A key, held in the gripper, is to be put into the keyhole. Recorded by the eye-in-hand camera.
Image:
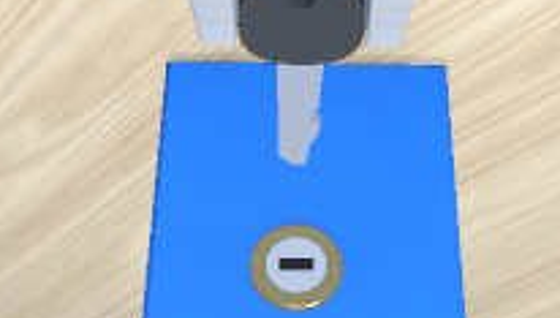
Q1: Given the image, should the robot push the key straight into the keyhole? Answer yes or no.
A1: Yes. It's lined up and straight, so slide it straight in.
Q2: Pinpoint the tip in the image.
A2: (299, 158)
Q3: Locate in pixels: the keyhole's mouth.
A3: (296, 264)
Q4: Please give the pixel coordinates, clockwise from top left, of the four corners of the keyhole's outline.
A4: (278, 258), (313, 258), (313, 270), (278, 270)
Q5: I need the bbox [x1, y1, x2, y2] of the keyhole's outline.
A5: [278, 258, 313, 270]
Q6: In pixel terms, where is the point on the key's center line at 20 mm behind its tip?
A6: (300, 94)
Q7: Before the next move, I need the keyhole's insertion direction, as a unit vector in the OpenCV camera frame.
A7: [-0.01, 0.51, 0.86]
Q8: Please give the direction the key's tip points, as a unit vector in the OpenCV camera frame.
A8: [-0.01, 0.51, 0.86]
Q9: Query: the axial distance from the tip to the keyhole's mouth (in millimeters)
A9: 43.7
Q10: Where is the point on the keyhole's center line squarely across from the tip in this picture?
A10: (298, 158)
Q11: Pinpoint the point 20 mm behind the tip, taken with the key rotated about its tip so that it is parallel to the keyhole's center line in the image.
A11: (300, 95)
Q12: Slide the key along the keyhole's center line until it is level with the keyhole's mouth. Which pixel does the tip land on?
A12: (296, 264)
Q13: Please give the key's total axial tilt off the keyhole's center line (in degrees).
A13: 0
